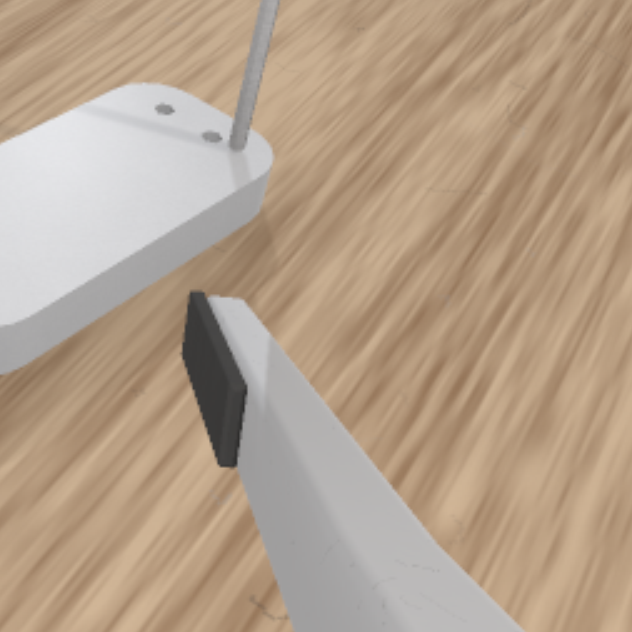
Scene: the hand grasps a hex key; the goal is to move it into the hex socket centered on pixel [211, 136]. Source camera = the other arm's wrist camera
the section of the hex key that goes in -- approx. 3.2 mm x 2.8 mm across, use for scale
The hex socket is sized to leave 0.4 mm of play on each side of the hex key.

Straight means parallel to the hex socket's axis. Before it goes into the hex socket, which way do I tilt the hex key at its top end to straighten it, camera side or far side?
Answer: Far side
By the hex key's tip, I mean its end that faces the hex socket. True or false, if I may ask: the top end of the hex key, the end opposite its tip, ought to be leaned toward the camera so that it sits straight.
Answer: False
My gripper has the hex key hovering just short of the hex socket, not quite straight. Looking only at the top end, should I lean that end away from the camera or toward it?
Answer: Away from the camera.
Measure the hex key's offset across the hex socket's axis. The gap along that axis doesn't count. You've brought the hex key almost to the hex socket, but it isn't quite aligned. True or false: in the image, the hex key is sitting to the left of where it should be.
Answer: False
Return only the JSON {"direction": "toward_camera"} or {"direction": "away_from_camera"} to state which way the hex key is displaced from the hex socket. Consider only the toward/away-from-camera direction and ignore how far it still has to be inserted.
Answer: {"direction": "toward_camera"}
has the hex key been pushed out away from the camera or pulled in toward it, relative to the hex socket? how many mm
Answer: pulled in toward the camera, 2.6 mm
